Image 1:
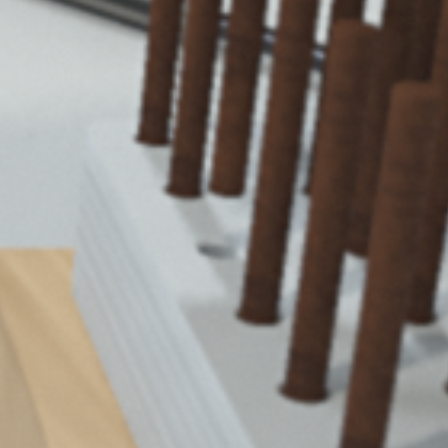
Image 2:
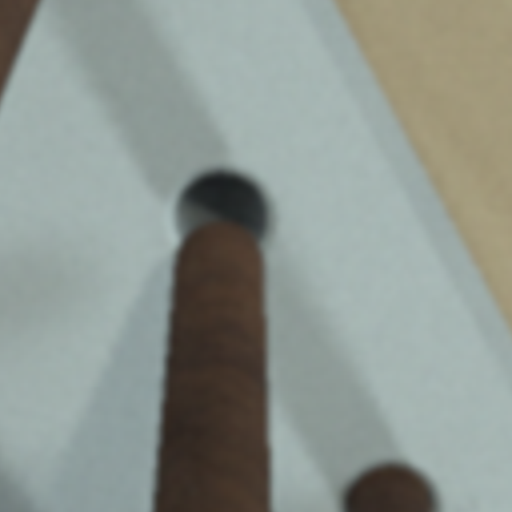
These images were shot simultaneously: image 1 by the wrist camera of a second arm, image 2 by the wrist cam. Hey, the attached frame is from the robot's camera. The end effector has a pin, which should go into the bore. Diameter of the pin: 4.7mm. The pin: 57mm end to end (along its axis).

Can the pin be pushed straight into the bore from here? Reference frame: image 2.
Yes. It's lined up and straight, so guide it straight in.
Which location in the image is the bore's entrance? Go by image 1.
(219, 249)
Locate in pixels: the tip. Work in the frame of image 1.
(226, 191)
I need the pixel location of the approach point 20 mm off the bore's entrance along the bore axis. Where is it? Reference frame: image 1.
(237, 99)
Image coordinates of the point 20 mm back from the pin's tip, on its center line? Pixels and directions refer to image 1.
(245, 37)
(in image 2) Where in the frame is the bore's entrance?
(221, 219)
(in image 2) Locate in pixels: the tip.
(219, 266)
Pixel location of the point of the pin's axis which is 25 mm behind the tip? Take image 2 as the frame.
(213, 455)
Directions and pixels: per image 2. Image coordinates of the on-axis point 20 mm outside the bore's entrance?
(217, 346)
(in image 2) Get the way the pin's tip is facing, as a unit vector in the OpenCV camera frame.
[0.01, -0.43, 0.90]
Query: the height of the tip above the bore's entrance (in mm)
7.9 mm
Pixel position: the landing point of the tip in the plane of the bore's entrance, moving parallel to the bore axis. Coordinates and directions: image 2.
(220, 221)
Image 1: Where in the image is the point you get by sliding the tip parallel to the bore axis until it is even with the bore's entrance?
(219, 249)
